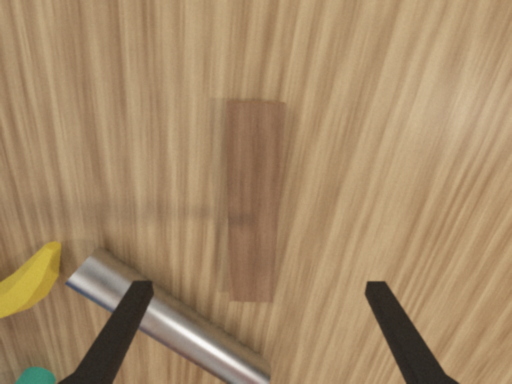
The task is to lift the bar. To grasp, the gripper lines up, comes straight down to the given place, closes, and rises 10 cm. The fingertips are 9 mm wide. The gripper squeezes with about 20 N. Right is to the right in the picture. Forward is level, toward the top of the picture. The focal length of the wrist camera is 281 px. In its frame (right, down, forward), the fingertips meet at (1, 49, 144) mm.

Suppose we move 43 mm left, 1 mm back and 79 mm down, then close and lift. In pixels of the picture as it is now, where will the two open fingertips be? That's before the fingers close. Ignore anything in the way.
(132, 216) and (273, 216)

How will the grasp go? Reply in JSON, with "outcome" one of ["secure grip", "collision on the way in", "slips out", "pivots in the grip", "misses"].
{"outcome": "collision on the way in"}
